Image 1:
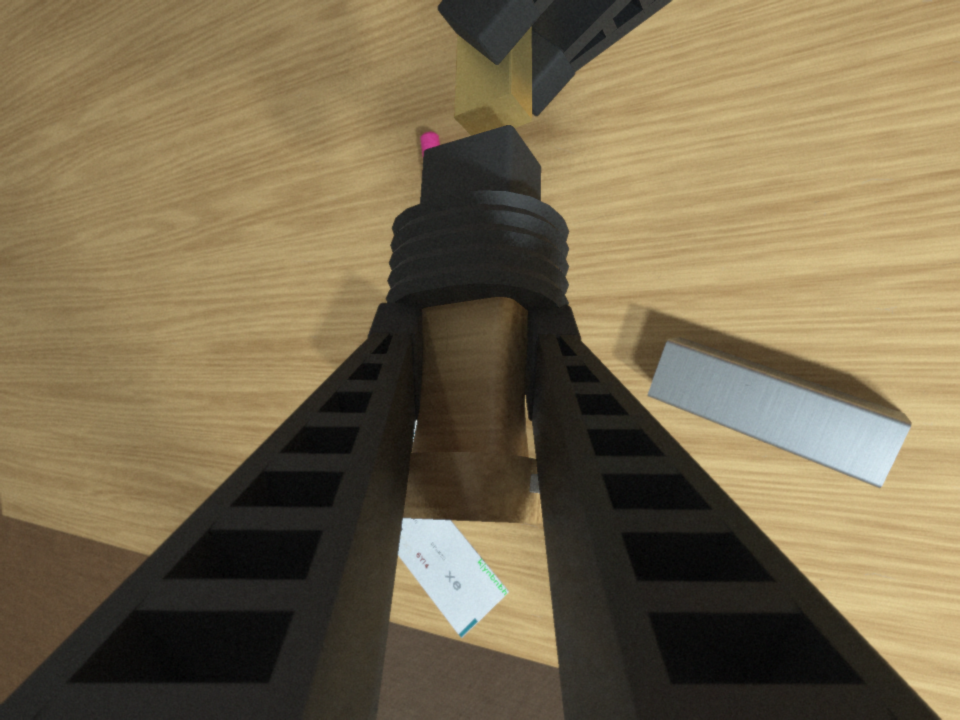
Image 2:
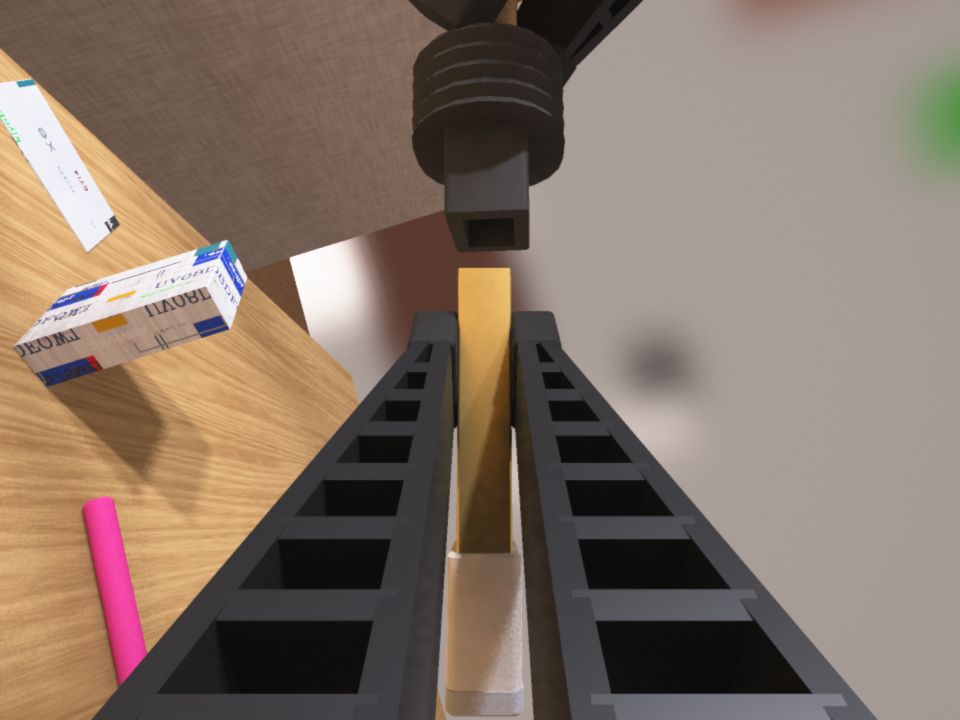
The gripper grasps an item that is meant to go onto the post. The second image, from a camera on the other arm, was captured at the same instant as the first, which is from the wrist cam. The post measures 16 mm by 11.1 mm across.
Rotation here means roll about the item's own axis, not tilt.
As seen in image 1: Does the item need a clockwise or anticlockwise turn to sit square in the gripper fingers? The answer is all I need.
clockwise
